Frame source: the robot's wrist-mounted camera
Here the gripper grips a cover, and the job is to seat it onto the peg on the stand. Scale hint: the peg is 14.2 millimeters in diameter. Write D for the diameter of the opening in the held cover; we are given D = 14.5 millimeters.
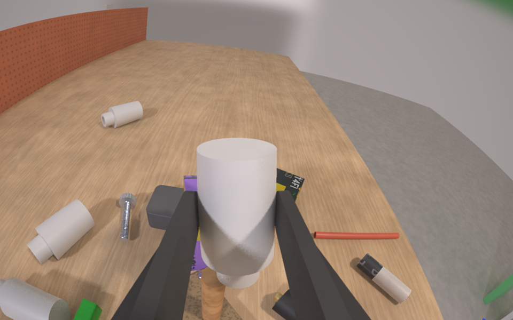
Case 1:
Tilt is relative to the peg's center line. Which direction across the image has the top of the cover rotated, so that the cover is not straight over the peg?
Left
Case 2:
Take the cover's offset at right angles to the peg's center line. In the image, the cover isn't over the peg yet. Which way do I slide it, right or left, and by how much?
Left, 12.4 mm
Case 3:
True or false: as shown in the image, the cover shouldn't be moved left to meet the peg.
False
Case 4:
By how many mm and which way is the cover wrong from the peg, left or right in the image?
12.4 mm right
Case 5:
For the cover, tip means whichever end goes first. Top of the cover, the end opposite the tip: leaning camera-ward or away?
Away
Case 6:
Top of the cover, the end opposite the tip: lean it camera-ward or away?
Camera-ward
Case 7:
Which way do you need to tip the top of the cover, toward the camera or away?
toward
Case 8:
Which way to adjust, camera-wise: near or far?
Near.
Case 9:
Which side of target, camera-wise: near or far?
Far.
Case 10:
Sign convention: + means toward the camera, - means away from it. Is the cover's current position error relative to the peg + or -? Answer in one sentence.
The error is -.
